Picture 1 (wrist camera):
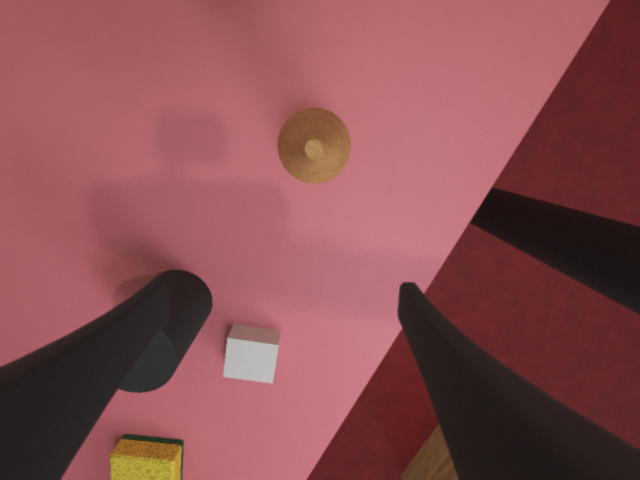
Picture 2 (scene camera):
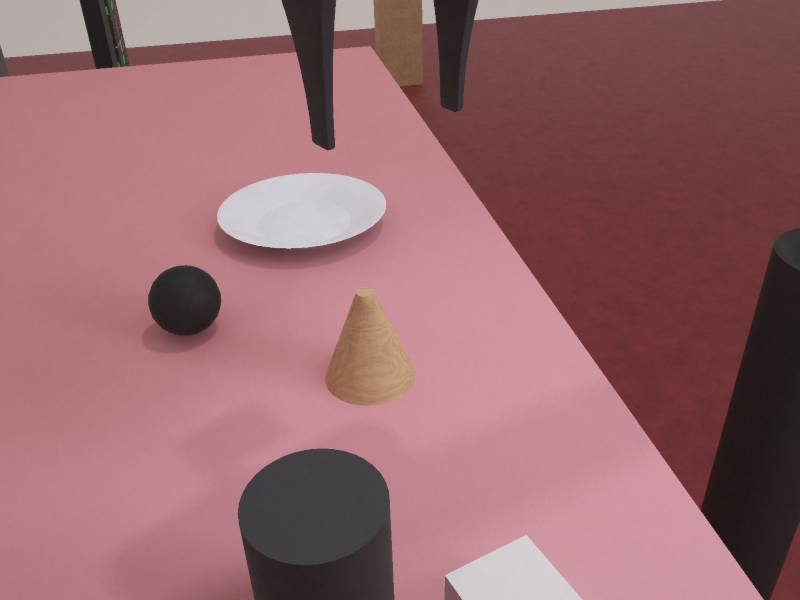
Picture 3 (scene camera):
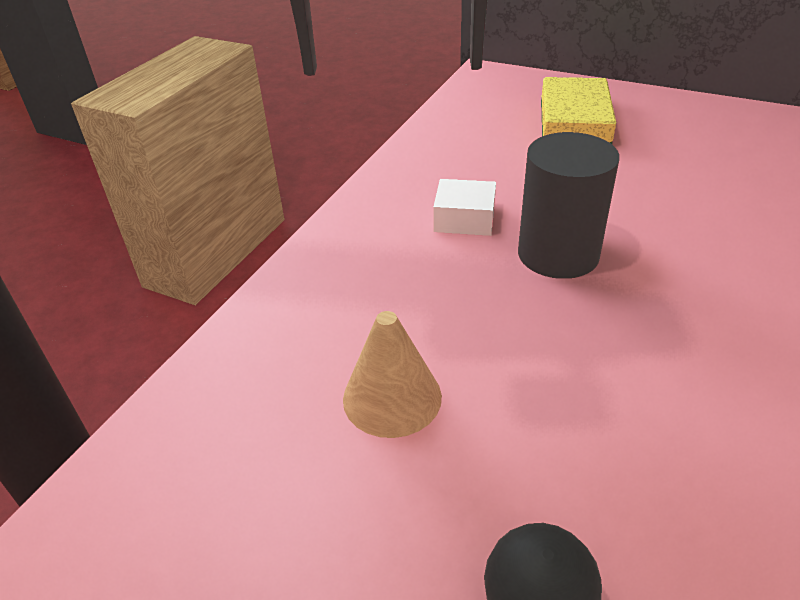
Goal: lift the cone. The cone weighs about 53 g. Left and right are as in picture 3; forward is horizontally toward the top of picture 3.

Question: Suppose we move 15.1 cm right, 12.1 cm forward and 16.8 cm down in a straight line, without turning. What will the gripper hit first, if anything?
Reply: The cylinder
